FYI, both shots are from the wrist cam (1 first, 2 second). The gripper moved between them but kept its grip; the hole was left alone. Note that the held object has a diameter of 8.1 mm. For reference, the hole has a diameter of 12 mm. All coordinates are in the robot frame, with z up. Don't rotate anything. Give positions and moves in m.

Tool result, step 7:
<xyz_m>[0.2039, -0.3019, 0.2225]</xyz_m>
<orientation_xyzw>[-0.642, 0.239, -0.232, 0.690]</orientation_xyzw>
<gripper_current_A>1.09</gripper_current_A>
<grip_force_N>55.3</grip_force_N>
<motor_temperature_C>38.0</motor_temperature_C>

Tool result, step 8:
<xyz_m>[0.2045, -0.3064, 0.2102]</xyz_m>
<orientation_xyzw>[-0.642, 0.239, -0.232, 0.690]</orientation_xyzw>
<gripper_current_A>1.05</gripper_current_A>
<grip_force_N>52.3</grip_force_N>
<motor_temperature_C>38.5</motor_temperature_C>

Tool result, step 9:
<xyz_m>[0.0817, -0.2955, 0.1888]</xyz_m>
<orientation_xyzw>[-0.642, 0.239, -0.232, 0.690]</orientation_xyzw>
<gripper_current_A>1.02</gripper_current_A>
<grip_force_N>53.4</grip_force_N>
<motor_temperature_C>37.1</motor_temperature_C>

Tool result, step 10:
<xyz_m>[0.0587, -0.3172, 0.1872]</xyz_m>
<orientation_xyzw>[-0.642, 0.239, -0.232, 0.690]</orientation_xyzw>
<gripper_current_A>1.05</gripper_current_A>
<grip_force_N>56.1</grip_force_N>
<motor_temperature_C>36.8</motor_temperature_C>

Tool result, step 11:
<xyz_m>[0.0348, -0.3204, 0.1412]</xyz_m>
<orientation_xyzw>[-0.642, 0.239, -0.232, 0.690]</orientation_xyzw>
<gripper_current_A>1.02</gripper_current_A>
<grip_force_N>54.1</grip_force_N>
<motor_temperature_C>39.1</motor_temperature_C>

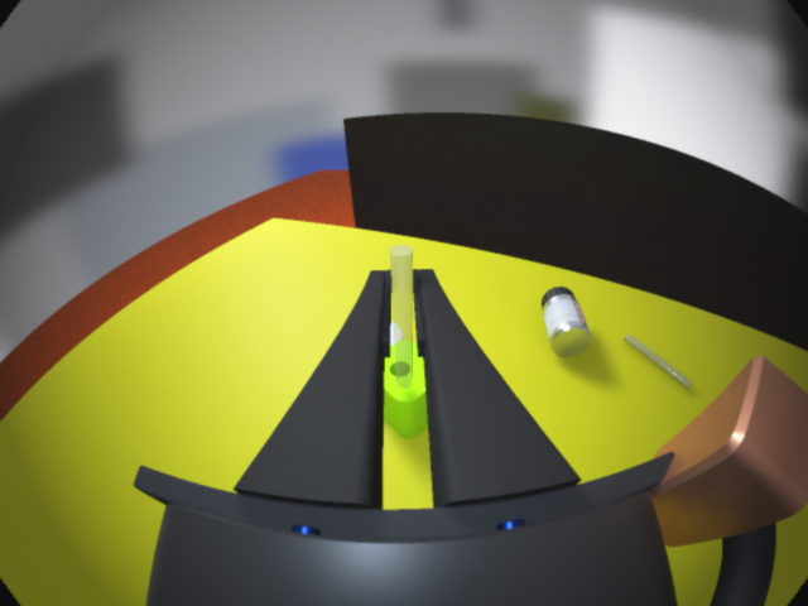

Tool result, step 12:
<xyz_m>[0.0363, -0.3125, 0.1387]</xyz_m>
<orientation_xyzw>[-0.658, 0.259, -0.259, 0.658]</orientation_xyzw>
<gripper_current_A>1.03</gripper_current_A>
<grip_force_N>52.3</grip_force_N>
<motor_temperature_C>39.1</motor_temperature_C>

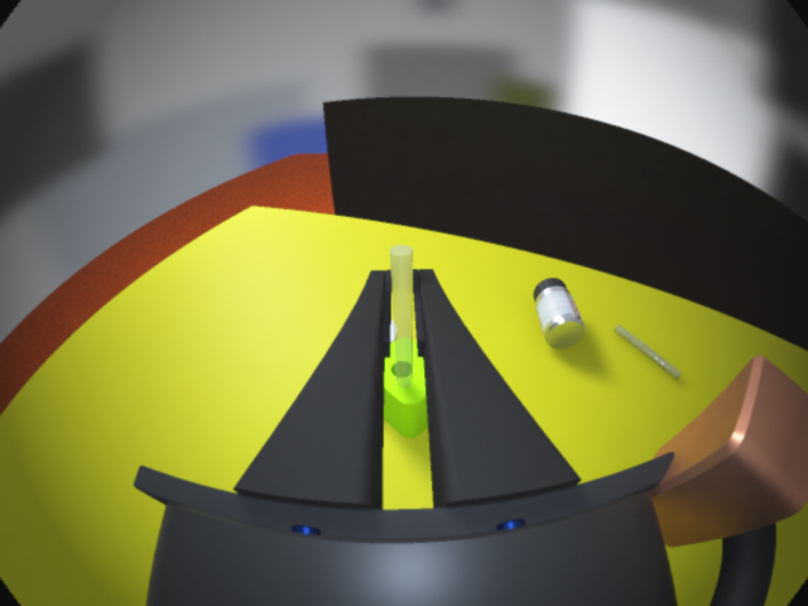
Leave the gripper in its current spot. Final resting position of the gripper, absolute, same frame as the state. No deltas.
[0.0363, -0.3125, 0.1387]
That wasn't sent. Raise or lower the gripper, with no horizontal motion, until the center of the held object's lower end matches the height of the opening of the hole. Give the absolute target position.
[0.0363, -0.3125, 0.1365]
